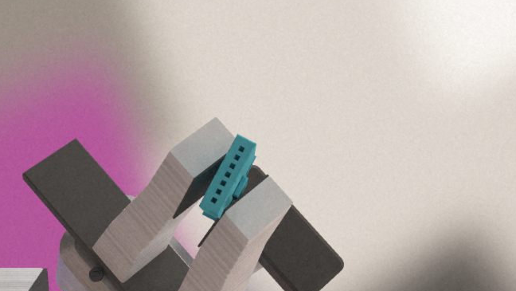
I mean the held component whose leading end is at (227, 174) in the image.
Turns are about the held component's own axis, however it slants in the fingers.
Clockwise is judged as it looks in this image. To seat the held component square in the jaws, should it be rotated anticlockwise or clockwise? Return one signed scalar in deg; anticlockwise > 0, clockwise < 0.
-20
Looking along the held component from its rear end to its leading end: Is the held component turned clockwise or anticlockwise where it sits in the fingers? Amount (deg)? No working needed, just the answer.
clockwise, 20°
